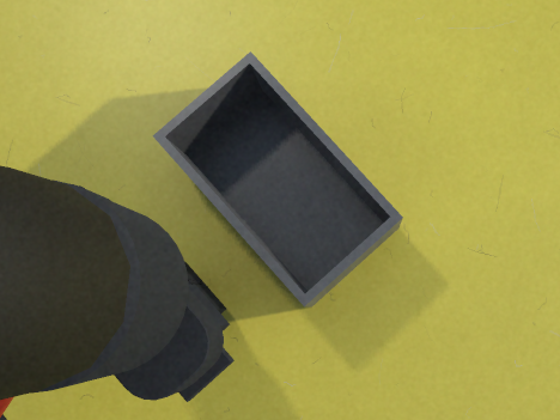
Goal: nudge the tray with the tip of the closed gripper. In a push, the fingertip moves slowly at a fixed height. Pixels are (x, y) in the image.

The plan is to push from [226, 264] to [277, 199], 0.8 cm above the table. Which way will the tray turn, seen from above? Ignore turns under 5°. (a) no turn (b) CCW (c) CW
a
